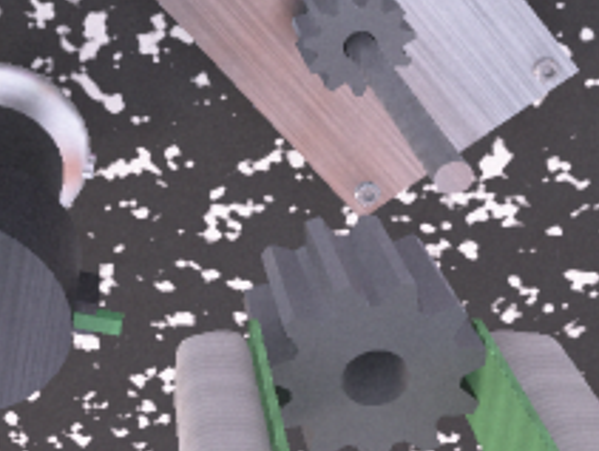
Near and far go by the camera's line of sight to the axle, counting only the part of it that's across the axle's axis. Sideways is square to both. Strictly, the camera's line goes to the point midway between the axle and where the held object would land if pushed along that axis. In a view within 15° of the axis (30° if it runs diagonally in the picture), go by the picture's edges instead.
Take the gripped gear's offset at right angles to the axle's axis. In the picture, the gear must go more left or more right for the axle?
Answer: More right
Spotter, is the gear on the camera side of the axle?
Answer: Yes
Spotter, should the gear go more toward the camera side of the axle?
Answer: No
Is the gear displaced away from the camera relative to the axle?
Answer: No
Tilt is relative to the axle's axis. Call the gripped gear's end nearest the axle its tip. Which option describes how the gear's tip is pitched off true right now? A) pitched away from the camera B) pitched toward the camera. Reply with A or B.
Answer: A
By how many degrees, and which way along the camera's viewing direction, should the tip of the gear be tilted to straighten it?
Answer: 2° toward the camera
